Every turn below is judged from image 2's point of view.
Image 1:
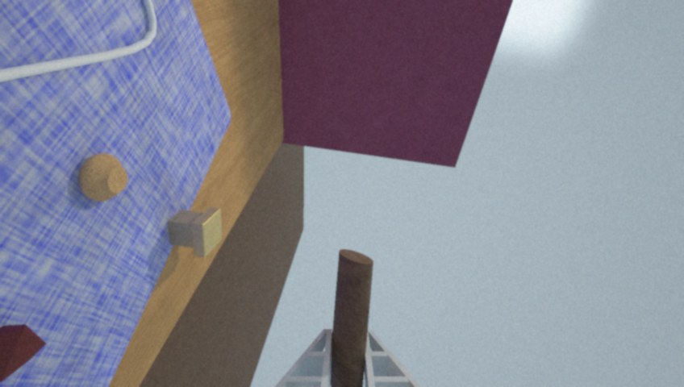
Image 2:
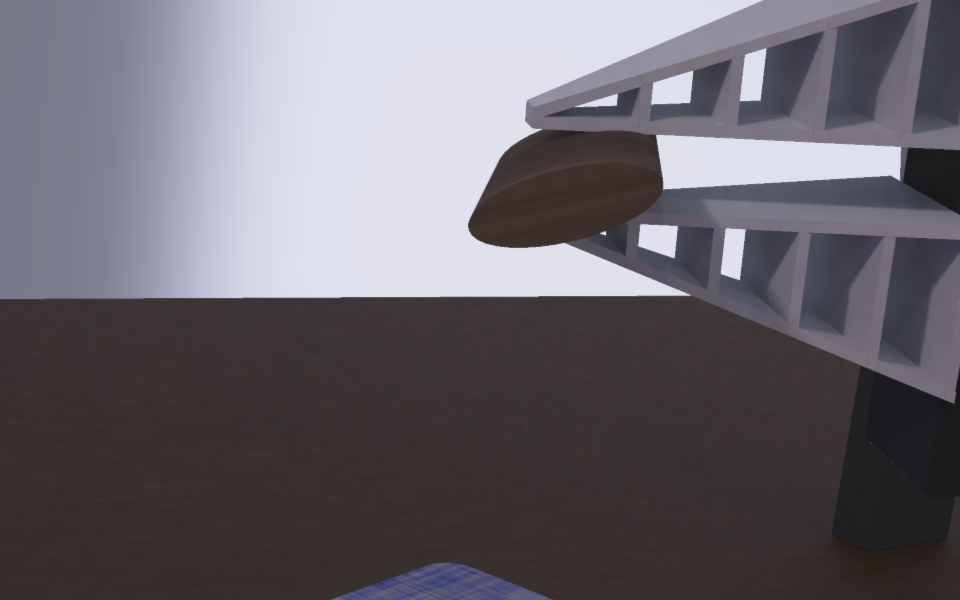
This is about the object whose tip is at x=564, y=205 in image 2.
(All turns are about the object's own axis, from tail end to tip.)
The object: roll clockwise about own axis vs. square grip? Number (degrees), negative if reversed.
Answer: -18
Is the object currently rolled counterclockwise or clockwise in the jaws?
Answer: counterclockwise
